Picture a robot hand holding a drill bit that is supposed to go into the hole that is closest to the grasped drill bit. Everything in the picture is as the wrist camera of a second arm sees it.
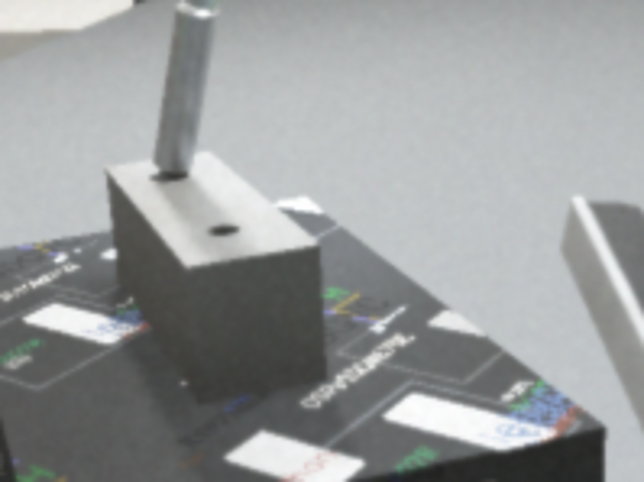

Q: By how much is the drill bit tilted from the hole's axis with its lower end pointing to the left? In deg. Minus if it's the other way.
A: 13
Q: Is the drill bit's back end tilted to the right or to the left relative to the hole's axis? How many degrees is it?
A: right, 13°
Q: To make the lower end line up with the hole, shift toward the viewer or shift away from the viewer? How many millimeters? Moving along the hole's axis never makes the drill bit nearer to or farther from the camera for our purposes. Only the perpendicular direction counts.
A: Unclear from this view: somewhere between 4 mm toward and 7 mm away. I'd look again from closer, or from another side.
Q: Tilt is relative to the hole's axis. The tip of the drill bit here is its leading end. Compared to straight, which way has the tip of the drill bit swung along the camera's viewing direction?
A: Away from the camera
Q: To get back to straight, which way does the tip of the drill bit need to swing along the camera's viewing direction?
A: Toward the camera
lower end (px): (172, 168)
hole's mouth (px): (169, 176)
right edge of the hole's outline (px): (190, 174)
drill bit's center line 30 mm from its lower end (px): (195, 26)
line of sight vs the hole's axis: 74°
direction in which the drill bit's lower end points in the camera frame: [-0.14, 0.88, 0.45]
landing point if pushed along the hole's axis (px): (173, 176)
